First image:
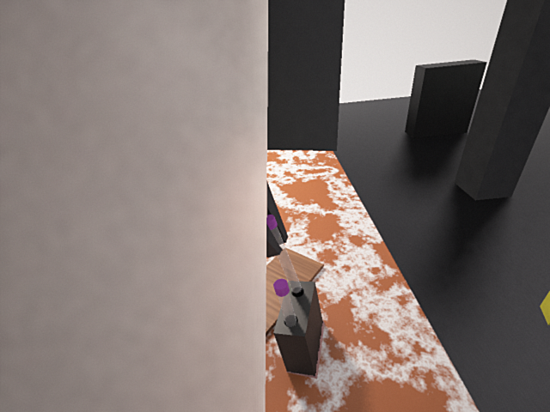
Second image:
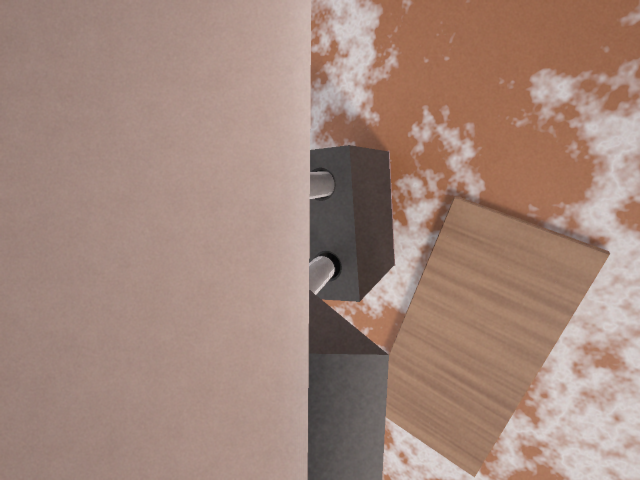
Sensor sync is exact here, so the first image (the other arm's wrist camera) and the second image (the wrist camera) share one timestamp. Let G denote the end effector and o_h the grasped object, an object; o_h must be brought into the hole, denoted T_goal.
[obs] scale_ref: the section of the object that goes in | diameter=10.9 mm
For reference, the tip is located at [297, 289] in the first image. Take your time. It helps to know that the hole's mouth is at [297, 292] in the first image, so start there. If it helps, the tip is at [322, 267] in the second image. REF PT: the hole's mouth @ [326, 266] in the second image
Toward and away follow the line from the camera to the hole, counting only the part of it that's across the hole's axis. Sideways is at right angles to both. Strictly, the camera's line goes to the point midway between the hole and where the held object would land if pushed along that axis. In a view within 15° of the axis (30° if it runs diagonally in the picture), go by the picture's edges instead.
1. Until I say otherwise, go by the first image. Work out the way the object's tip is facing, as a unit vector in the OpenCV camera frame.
[0.33, 0.83, 0.44]
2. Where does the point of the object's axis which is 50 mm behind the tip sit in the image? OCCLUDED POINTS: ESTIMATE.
[282, 254]
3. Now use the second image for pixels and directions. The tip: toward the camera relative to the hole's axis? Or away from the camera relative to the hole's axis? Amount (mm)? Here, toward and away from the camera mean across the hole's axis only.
Toward, 0.3 mm
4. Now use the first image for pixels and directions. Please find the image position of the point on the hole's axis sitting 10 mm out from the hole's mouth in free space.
[296, 285]
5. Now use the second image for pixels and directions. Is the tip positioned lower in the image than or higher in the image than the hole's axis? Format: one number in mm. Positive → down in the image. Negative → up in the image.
-0.4
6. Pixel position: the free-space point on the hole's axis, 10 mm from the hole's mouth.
[317, 271]
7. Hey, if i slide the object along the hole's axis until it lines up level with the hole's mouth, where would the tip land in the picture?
[327, 265]
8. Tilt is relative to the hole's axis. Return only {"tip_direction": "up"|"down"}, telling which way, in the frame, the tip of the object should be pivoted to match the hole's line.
{"tip_direction": "down"}
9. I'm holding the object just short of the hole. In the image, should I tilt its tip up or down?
Down
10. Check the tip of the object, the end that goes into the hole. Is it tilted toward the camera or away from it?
Away from it
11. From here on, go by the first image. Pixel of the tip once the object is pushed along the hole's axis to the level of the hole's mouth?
[297, 292]
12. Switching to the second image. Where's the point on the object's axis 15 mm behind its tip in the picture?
[312, 277]
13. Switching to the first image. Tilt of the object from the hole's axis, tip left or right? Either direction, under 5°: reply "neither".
Right
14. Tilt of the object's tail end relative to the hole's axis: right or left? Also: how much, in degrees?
Left, 7°
